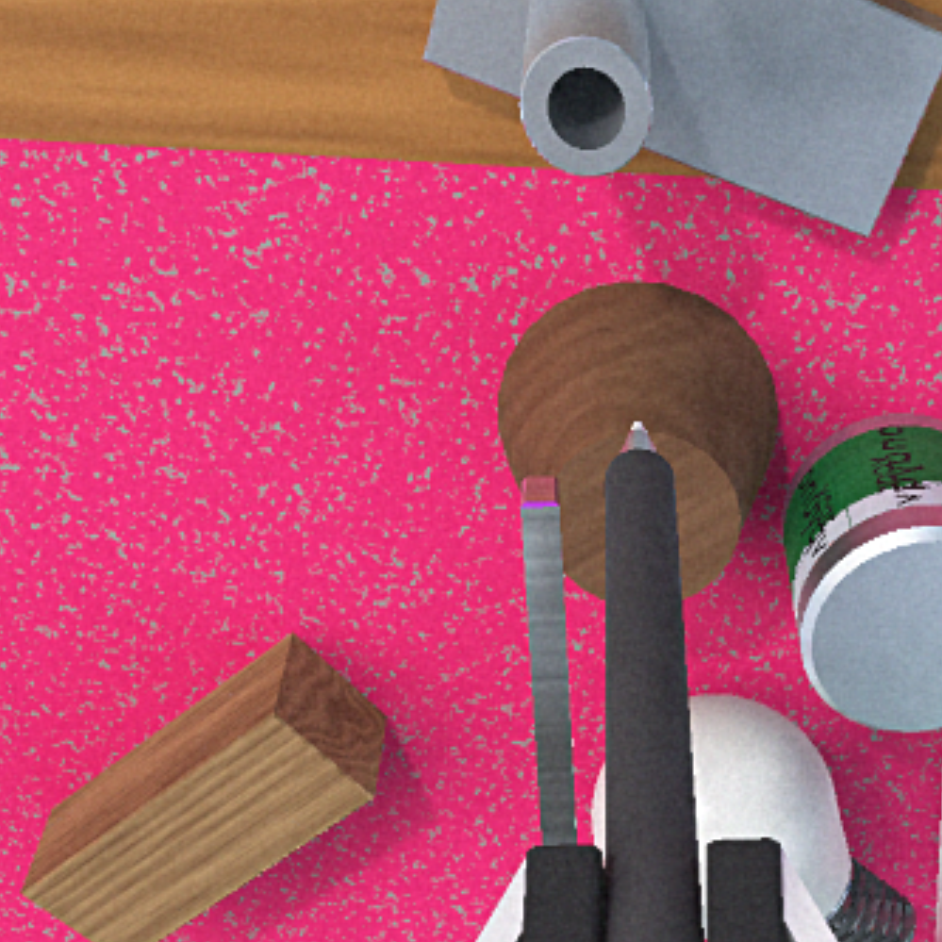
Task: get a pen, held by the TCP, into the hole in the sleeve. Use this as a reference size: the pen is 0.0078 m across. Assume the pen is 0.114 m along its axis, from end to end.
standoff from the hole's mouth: 85.0 mm
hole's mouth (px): (586, 109)
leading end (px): (637, 423)
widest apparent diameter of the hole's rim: 84 px
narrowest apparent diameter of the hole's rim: 77 px
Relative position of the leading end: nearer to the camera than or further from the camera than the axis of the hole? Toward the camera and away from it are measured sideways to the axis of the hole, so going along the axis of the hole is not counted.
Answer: further
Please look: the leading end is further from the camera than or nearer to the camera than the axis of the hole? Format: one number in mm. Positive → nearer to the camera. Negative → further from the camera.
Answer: -8.1
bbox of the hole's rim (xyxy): [547, 67, 625, 150]
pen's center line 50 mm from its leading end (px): (645, 665)
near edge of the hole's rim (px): (585, 67)
